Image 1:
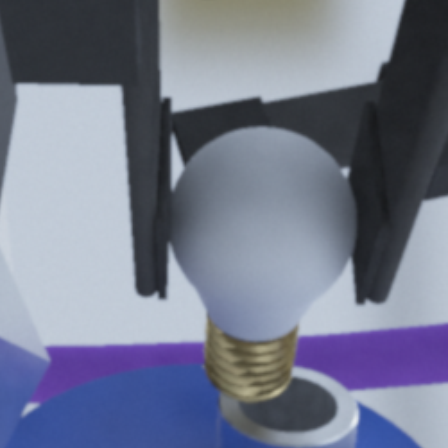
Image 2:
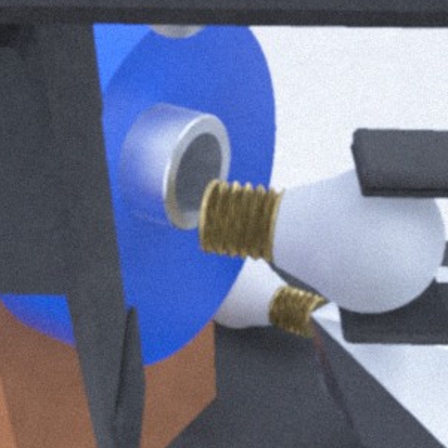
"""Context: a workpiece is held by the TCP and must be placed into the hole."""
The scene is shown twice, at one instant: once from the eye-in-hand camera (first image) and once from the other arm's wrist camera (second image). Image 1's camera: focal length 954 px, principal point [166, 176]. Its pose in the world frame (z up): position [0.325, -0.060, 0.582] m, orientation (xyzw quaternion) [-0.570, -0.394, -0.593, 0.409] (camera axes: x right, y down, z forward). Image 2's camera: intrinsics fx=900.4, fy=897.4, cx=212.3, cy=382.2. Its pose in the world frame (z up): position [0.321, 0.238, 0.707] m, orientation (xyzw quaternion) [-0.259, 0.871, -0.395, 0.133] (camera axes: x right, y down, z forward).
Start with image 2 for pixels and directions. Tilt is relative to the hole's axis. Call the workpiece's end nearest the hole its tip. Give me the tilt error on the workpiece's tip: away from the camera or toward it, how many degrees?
Toward the camera, 15°
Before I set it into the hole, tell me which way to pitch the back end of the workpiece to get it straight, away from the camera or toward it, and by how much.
Toward the camera by 15°
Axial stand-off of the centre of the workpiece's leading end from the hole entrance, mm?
4.8 mm
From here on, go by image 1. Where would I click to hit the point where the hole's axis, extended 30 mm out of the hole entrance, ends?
[297, 256]
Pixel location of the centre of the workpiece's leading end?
[248, 369]
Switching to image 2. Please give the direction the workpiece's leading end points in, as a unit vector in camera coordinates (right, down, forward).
[-0.96, -0.18, 0.23]
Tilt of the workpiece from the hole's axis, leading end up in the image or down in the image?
down
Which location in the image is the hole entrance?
[199, 174]
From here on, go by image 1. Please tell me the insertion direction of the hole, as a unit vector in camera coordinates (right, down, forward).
[-0.01, 0.93, 0.35]
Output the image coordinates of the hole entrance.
[287, 402]
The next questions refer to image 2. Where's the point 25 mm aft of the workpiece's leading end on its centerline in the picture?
[319, 232]
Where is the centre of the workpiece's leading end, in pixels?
[208, 216]
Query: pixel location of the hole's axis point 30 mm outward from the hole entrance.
[318, 209]
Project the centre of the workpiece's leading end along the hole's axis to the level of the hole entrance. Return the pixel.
[190, 210]
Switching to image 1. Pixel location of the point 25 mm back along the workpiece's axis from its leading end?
[256, 271]
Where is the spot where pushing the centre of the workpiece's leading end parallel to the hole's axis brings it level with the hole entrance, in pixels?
[246, 391]
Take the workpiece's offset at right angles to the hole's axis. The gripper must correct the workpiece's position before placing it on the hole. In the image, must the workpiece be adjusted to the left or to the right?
To the right
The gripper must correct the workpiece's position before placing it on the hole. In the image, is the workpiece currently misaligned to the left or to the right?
To the left
